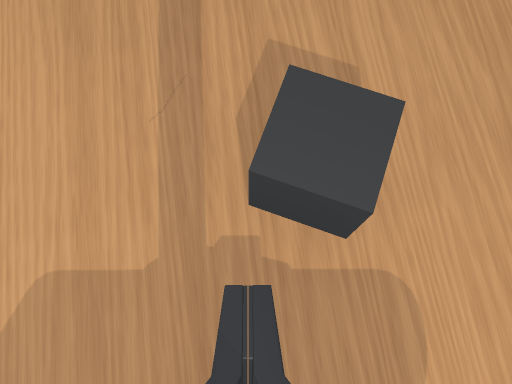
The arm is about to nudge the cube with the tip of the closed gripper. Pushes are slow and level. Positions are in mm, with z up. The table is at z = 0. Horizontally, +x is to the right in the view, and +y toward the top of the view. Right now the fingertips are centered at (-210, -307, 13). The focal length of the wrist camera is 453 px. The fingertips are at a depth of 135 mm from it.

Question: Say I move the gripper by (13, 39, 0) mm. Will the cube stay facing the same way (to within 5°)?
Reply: No.
